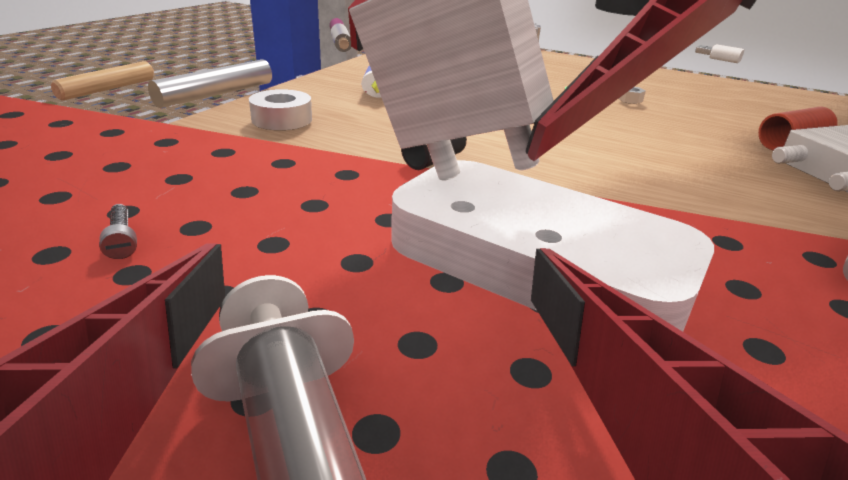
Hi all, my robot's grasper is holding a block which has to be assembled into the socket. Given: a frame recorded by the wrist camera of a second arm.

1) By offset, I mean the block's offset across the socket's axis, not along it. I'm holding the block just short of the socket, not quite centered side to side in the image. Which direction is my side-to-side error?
Leftward.
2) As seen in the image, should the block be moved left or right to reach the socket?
Right
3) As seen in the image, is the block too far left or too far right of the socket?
Too far left
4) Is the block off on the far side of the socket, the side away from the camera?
Yes
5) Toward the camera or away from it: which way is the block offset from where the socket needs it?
Away
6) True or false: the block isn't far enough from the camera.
False
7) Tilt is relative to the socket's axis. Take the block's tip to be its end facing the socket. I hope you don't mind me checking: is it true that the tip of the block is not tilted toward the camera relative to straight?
No
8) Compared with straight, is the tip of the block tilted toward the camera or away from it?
The tip is tilted 5° toward the camera.
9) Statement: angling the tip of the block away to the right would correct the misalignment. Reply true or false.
false
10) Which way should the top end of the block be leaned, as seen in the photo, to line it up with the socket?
Right
